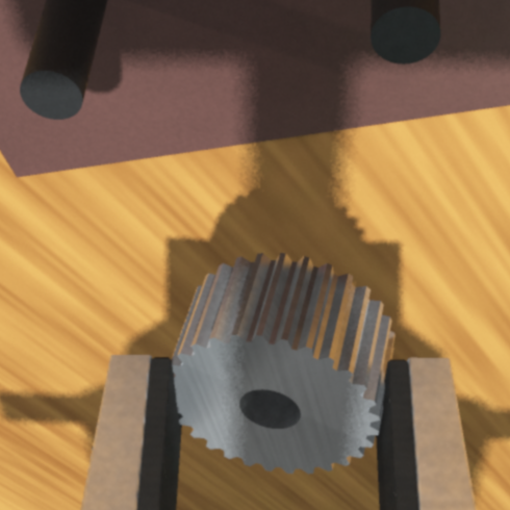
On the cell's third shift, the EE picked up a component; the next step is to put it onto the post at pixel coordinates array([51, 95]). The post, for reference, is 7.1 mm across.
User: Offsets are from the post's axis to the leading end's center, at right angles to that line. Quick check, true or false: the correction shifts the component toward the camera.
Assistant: True

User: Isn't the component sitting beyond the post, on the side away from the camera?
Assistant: Yes

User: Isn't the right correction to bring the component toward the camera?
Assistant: Yes

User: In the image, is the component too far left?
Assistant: No

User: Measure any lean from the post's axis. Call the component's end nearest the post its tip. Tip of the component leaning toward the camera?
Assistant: No

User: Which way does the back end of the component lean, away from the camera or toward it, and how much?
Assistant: Toward the camera, 4 degrees.

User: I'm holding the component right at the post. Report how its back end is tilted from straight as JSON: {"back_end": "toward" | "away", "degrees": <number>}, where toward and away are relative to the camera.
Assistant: {"back_end": "toward", "degrees": 4}

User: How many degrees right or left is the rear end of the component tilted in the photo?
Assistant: 9° left.

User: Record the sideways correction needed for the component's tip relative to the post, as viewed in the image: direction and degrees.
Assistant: Left, 9°

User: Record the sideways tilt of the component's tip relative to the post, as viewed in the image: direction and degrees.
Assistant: Right, 9°
